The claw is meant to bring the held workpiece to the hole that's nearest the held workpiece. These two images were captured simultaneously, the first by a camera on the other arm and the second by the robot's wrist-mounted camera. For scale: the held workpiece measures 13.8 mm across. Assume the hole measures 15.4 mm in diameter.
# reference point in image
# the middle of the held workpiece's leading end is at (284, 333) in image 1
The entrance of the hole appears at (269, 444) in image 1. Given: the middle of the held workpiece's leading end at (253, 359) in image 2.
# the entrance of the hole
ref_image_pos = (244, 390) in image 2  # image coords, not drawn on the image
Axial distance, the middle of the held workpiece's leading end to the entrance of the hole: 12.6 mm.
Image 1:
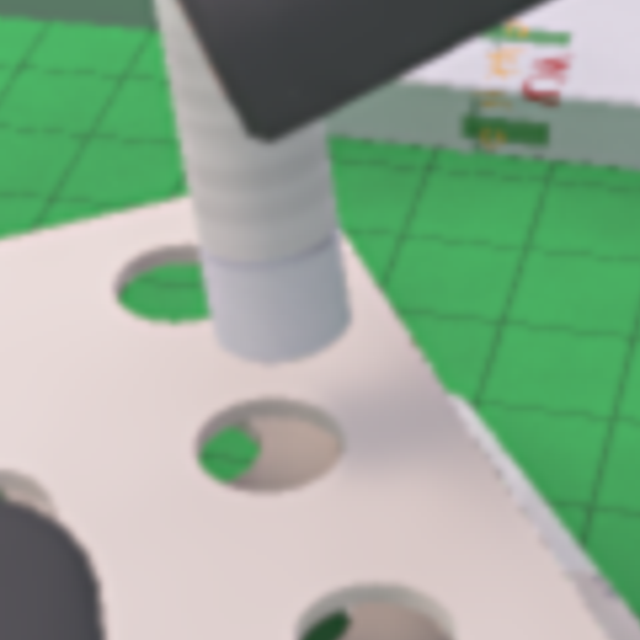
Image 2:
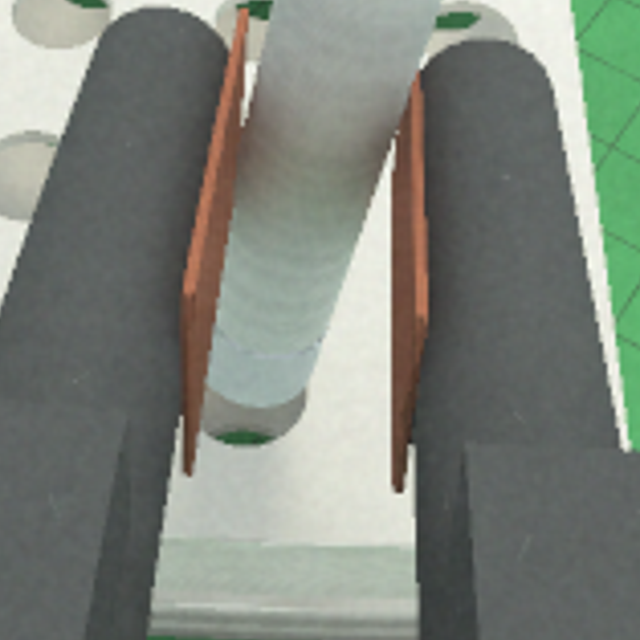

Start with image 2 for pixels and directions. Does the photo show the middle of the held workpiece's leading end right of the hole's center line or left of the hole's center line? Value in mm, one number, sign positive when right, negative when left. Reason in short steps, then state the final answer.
Lower end at (253, 359), hole at (244, 390)
Gap along the axis ≈ 12.6 mm
Pushed straight in, it lands at (252, 410)
Its miss has a component of 7.9 px right
Scale that way ≈ 8.24 px/mm
Offset = 7.9 / 8.24 = 1.0 mm
Answer: 1.0

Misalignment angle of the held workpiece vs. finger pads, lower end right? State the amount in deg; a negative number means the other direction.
-8

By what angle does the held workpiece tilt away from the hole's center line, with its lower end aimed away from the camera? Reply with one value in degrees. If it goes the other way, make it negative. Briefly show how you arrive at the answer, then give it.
If it were straight, the held workpiece would be seen about 30° from end-on
It's seen about 33° from end-on
Its back end leans 33 - 30 = 3° away from the camera, so its lower end points toward the camera
Answer: -3

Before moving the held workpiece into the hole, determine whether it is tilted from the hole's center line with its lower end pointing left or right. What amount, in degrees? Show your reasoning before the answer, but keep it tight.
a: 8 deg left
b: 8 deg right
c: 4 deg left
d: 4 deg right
Lower end at (253, 359)
50 mm back along its center line: (339, 60)
If it were straight, that would be at (261, 71)
The difference has a component of 77.7 px right
At about 11.41 px/mm, that's 77.7 / 11.41 = 6.8 mm
Its back end leans asin(6.8 / 50) = 8° that way, so its lower end points left
Answer: a

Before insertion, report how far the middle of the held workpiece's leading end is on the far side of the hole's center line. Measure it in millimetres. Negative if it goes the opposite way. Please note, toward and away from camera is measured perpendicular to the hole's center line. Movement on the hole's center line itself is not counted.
-2.7

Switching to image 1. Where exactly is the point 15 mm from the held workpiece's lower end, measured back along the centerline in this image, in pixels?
(263, 200)

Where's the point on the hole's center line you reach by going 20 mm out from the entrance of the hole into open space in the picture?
(258, 284)

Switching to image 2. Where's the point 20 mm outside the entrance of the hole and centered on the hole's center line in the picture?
(245, 305)

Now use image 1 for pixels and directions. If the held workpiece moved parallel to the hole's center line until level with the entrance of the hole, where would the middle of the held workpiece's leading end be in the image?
(290, 432)
